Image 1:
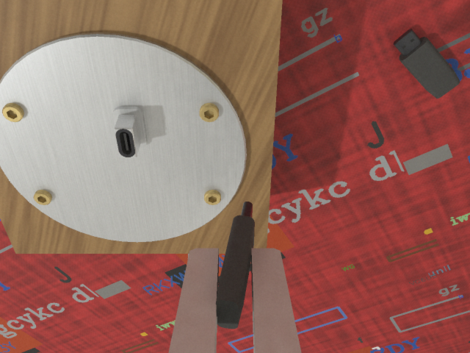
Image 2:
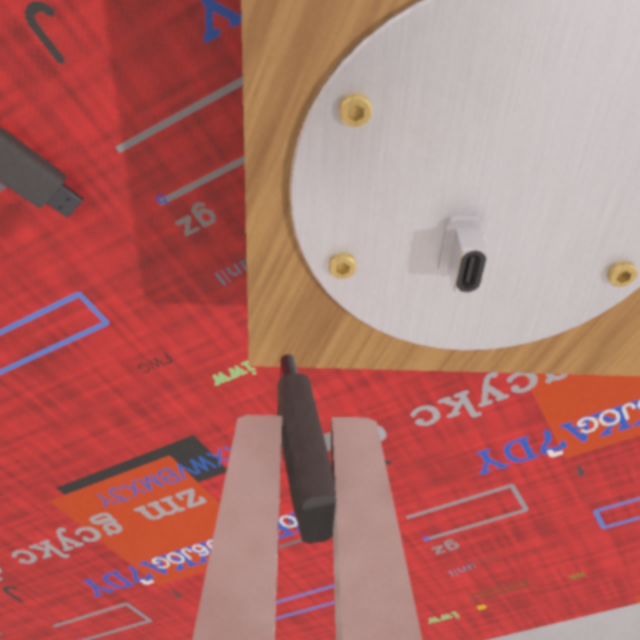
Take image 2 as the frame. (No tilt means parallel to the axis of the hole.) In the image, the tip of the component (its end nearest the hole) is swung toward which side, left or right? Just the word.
left
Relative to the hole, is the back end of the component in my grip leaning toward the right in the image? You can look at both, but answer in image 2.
Yes
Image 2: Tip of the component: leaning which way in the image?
Left
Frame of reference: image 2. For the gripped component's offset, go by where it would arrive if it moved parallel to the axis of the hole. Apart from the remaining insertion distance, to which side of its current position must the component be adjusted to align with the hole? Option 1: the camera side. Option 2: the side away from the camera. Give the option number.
2
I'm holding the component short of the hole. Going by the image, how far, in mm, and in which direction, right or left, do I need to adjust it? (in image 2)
37.6 mm, right
